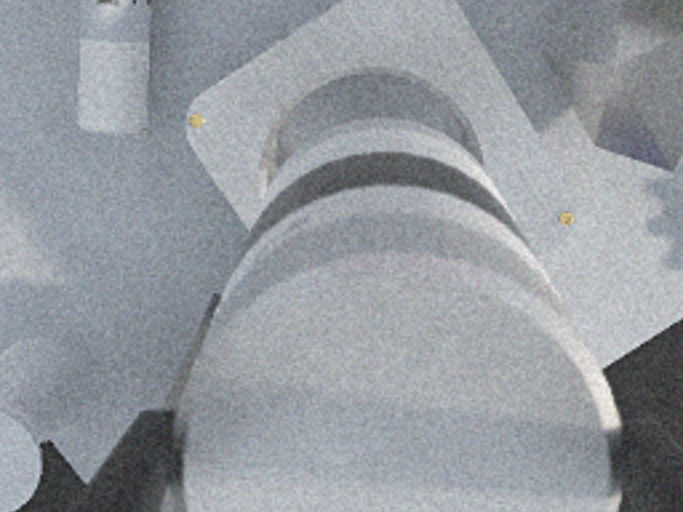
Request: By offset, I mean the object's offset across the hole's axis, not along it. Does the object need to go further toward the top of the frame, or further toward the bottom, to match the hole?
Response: Further toward the bottom

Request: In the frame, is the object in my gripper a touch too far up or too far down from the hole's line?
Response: up

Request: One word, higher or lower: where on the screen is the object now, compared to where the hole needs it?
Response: higher

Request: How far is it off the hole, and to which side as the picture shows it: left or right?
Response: 1 mm to the right

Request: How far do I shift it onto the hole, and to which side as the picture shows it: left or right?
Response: 1 mm to the left

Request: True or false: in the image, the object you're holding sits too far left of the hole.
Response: False
